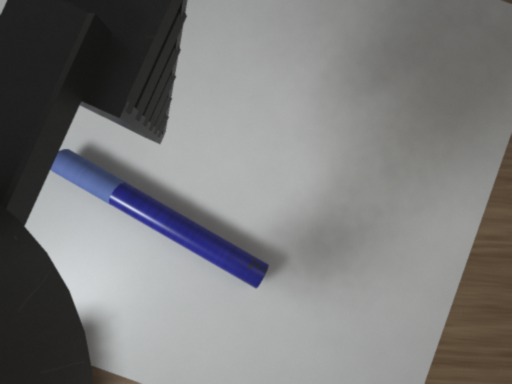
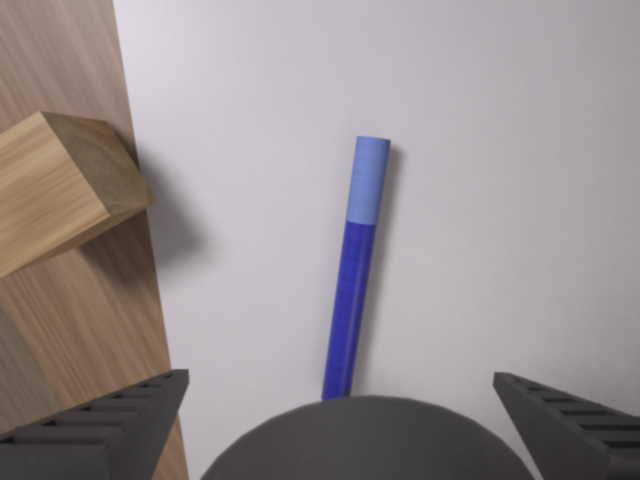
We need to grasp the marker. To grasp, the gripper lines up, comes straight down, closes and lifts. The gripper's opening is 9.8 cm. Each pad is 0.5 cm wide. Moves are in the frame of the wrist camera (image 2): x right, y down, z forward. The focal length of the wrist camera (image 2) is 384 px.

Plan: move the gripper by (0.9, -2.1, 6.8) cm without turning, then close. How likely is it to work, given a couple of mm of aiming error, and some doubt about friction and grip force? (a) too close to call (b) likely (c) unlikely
c

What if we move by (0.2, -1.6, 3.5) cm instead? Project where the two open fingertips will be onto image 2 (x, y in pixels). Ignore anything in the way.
(223, 307) and (460, 310)
